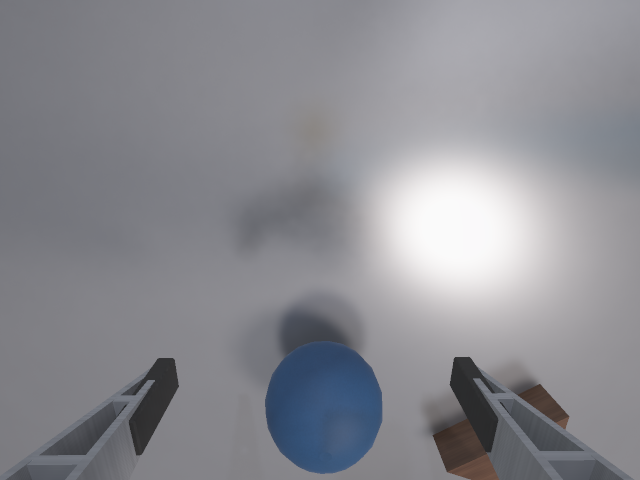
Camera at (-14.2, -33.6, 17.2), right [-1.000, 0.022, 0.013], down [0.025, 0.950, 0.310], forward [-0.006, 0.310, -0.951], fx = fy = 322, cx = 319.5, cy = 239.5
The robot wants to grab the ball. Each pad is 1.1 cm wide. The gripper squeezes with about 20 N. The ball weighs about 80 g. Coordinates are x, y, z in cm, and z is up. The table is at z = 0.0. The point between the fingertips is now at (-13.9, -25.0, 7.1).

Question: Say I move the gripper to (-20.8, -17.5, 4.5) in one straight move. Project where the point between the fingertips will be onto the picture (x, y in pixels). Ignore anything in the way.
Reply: (448, 451)

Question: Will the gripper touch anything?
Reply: Yes.
